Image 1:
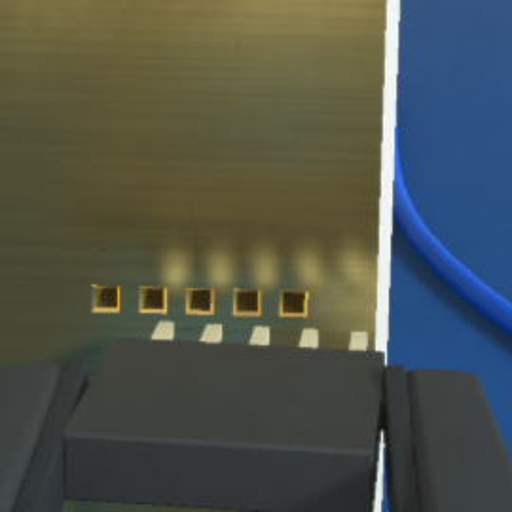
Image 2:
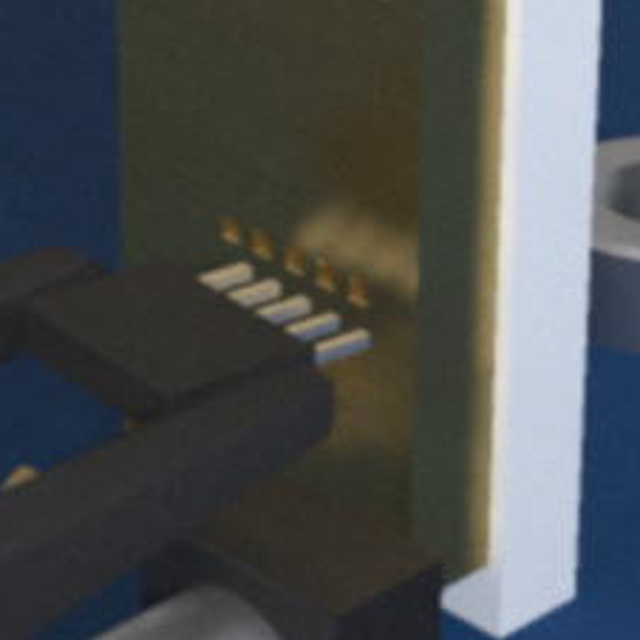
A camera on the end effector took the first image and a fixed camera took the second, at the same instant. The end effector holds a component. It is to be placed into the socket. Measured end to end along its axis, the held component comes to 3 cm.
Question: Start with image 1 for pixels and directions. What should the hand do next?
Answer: Tilt the component's back end 5 degrees right and 3 degrees away from the camera, pivoting on its leading end. Move the component 7 mm left. Then push it straight in.
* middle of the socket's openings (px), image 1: [199, 301]
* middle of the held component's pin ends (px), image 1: [262, 333]
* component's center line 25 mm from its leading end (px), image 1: [224, 449]
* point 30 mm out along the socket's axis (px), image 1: [169, 454]
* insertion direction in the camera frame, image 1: [0.02, -0.19, 0.98]
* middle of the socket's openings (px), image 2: [293, 259]
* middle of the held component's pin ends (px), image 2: [305, 304]
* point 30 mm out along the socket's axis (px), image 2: [98, 350]
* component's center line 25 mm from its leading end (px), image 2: [129, 361]
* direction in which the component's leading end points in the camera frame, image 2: [0.84, -0.22, 0.50]
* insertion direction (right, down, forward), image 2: [0.78, -0.31, 0.54]
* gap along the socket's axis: 5 mm
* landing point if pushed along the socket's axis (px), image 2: [337, 289]
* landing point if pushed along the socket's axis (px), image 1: [264, 311]

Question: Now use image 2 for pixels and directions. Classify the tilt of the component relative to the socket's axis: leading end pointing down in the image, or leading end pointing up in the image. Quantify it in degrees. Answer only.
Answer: down, 6 degrees

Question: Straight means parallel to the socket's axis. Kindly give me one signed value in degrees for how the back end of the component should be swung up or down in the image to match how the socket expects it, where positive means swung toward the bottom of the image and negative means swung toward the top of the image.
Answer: +6°
